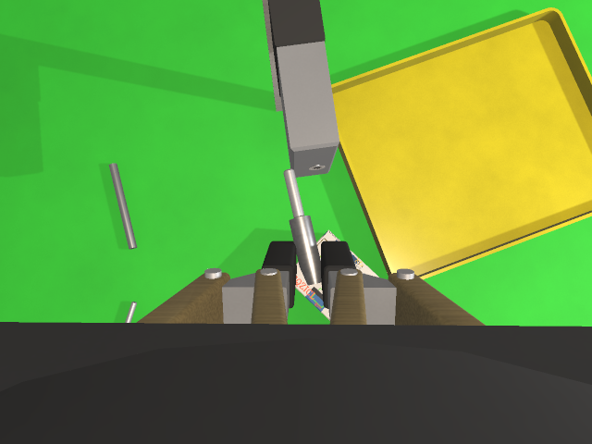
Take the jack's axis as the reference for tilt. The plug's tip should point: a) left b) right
b
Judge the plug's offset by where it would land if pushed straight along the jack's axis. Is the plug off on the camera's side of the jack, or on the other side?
the camera's side
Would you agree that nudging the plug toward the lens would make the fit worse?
Yes
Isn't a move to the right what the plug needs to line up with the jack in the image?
Yes
